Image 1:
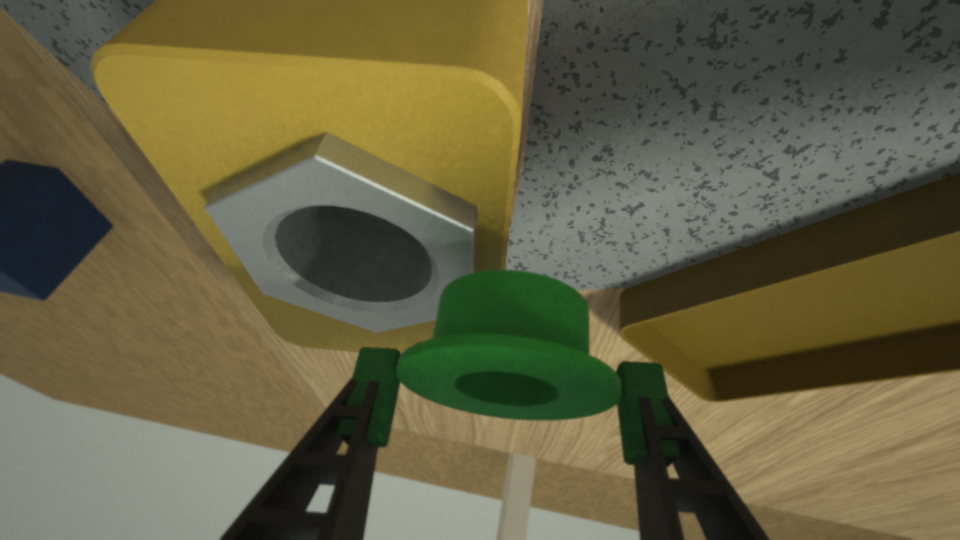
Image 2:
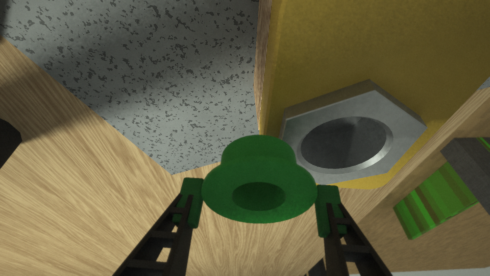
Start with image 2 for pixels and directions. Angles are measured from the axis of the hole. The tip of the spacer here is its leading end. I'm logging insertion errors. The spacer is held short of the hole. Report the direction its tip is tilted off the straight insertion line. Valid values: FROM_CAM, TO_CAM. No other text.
FROM_CAM
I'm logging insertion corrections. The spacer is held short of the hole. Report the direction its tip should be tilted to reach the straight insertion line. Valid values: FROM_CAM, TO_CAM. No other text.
TO_CAM
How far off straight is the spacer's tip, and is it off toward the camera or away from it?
4°, away from the camera
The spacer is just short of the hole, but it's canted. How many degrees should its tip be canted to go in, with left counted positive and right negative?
-3°
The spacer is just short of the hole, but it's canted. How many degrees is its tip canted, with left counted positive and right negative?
+3°
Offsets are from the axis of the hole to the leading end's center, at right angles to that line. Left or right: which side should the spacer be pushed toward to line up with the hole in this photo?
right
